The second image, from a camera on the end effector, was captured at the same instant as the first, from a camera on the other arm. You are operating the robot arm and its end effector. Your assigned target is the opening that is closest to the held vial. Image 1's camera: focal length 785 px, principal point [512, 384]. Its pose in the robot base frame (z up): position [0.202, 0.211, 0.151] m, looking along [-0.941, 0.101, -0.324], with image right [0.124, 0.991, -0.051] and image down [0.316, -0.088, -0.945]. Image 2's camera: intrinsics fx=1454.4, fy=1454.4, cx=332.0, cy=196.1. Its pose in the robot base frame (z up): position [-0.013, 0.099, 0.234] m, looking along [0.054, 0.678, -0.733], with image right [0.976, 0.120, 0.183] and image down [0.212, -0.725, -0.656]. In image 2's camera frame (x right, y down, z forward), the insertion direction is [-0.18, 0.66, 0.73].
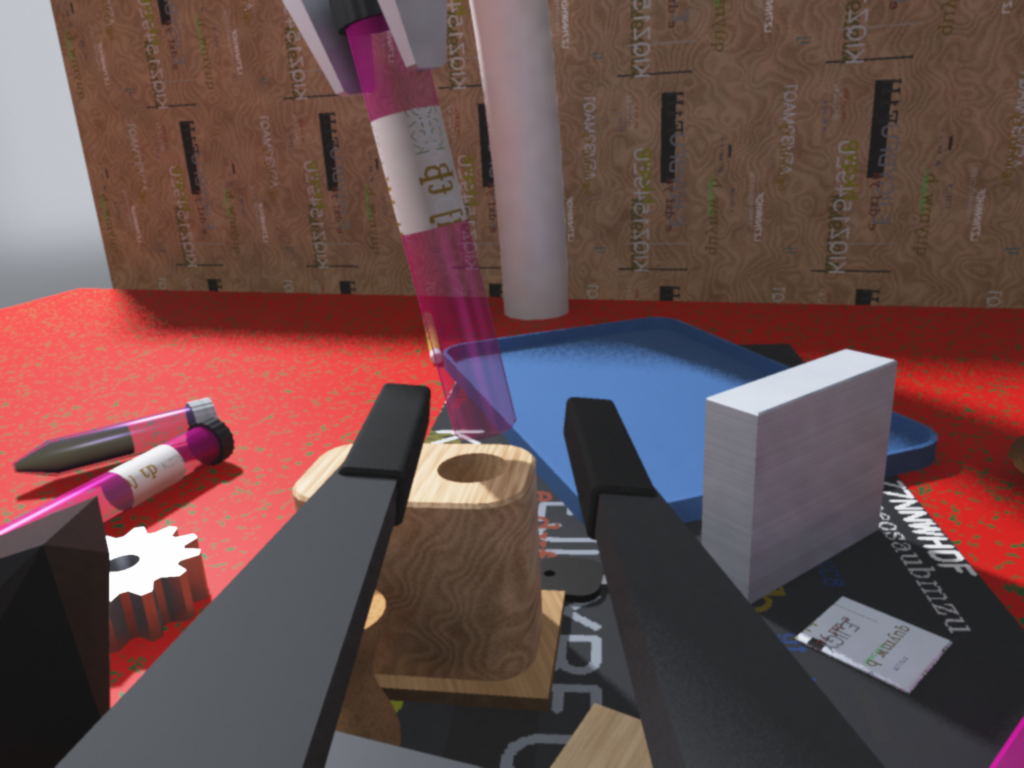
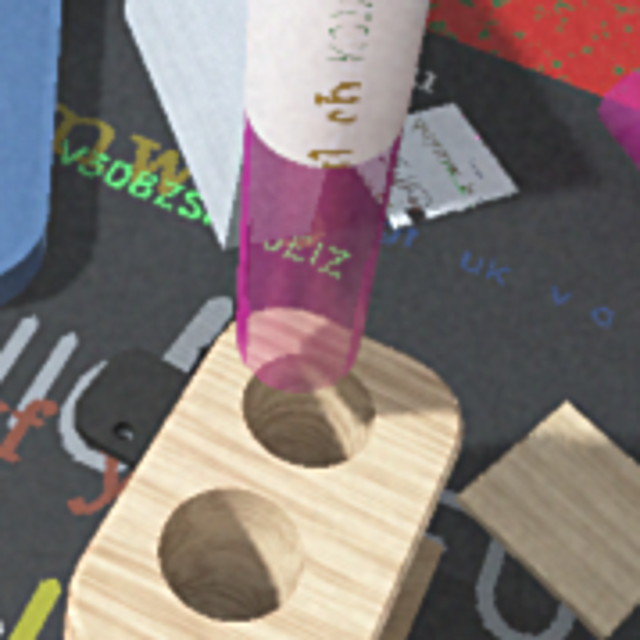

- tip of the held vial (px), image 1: [486, 429]
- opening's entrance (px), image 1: [472, 467]
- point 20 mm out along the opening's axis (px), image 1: [467, 400]
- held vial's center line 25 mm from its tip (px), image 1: [464, 344]
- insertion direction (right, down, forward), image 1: [0.05, 0.94, 0.32]
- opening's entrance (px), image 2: [309, 409]
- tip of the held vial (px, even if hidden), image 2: [298, 338]
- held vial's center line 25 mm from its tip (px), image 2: [308, 250]
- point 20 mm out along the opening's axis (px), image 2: [334, 328]
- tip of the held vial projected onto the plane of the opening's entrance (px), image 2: [287, 376]
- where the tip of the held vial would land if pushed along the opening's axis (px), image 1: [488, 460]
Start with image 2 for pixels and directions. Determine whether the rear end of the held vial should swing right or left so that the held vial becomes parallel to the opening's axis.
right
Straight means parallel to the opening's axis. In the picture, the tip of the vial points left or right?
right
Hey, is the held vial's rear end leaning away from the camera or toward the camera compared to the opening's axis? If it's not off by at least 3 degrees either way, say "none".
toward
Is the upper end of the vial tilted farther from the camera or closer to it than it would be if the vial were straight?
closer
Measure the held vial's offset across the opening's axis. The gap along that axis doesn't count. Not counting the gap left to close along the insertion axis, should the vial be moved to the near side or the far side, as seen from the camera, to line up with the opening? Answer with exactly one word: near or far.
near
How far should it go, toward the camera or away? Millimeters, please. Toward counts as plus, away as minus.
+4.5 mm
